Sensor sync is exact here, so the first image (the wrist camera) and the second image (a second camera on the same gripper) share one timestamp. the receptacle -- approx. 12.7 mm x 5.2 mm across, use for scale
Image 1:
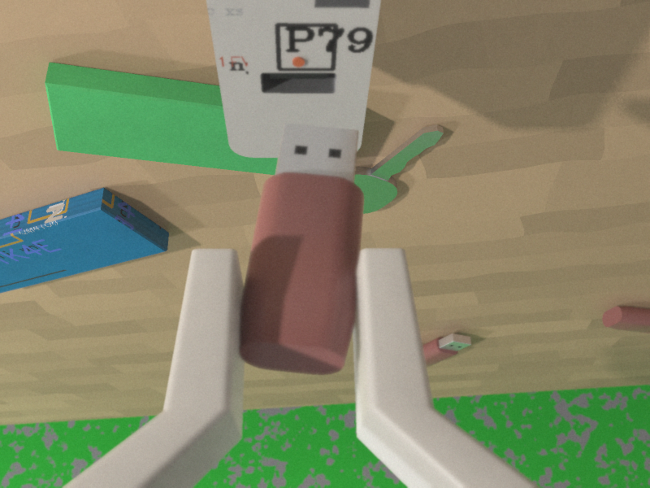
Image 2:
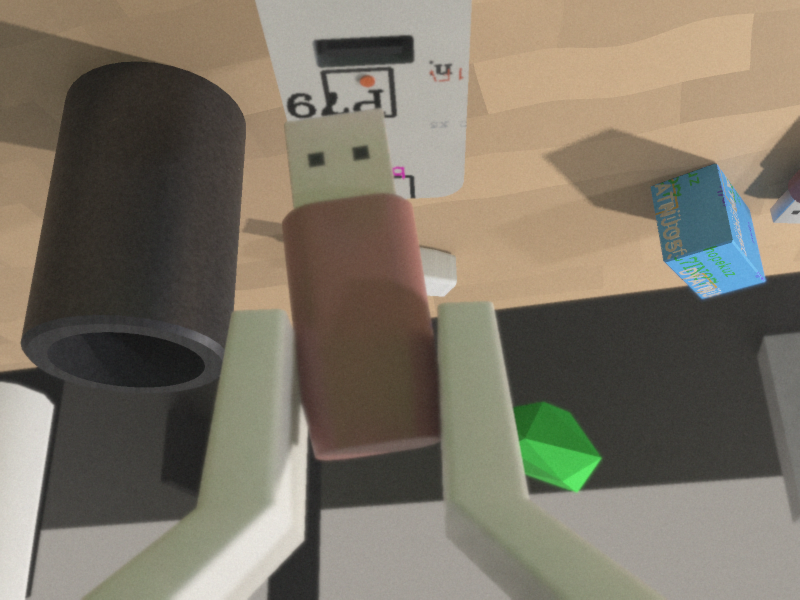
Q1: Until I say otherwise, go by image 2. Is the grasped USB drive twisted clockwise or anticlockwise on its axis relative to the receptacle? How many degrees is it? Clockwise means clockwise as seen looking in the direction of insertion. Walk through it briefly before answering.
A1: Across its tip, its midline runs from [286, 130] to [383, 116]
Matched to the receptacle, that would run from [286, 130] to [383, 116]
So it's rolled about 0°
So: 0 degrees

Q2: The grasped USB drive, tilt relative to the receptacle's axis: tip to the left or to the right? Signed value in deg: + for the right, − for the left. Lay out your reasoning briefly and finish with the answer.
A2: Tip at [334, 123]
30 mm back along its center line: [366, 360]
If it were straight, that would be at [331, 351]
The difference has a component of 35.6 px to the right
At about 9.18 px/mm, that's 35.6 / 9.18 = 3.9 mm
Its tail end leans asin(3.9 / 30) = 7° that way, so its tip points to the left
So: -7

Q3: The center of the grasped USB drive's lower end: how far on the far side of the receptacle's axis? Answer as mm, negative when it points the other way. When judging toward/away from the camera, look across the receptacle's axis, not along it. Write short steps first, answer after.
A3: Image 2: tip at [334, 123], receptacle at [364, 51]
Image 1: tip at [321, 135], receptacle at [298, 83]
Let g be the gap along the axis, d the offset away from image 2's camera, and s the offset to the right in image 2
s ≈ -3.6 mm
In image 2 it looks 8.4 mm out along the axis: 0.75 g + 0.67 d + 0.01 s = 8.4
In image 1 it looks 8.2 mm out along the axis: 0.76 g - 0.64 d - 0.07 s = 8.2
Solving: g = 10.8 mm, d = 0.5 mm
So: 0.5

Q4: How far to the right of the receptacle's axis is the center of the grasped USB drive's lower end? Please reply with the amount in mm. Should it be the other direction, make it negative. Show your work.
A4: Tip at [334, 123], receptacle at [364, 51]
Gap along the axis ≈ 10.9 mm
Pushed straight in, it lands at [335, 53]
Its miss has a component of 28.2 px to the left
Scale that way ≈ 7.88 px/mm
Offset = 28.2 / 7.88 = 3.6 mm
So: -3.6

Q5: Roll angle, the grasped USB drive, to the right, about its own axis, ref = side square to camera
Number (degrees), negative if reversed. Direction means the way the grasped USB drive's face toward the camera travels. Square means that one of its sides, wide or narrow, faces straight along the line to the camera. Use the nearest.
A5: -2

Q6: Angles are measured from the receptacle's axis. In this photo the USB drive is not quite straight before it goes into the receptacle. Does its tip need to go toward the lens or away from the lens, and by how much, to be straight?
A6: Away from the lens, 7°

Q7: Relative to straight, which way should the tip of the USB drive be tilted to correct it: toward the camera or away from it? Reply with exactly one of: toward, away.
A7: away
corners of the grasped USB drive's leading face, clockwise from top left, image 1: [284, 122], [359, 128], [356, 148], [284, 141]
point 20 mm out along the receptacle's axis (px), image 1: [298, 183]
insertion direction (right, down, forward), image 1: [-0.01, -0.89, 0.45]
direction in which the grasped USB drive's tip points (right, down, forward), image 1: [0.10, -0.82, 0.57]
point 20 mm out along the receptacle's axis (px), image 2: [364, 184]
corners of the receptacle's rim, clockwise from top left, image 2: [311, 39], [413, 34], [414, 63], [317, 68]
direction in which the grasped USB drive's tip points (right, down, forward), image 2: [-0.14, -0.94, 0.30]
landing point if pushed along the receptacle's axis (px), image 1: [319, 82]

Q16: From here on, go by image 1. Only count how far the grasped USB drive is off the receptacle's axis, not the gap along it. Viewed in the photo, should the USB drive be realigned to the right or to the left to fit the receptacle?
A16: Left

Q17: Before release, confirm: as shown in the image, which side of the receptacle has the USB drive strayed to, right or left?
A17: Right
